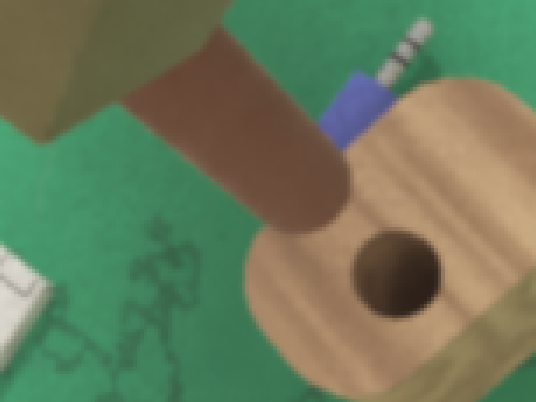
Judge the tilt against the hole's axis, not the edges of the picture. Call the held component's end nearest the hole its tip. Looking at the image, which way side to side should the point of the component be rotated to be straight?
Left
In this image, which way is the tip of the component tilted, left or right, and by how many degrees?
Right, 2 degrees
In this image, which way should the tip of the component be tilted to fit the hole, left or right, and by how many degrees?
Left, 2 degrees
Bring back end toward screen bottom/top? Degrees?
Toward screen bottom, 5°
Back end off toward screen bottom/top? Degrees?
Toward screen top, 5°
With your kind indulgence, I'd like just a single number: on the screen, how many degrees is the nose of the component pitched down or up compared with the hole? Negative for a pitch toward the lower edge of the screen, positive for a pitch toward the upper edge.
-5°
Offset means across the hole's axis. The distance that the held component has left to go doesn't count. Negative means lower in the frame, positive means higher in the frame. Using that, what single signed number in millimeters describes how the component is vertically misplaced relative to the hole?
+3 mm
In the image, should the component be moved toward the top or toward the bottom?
Bottom
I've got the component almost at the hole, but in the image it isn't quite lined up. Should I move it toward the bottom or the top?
bottom
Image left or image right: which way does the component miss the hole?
Image left
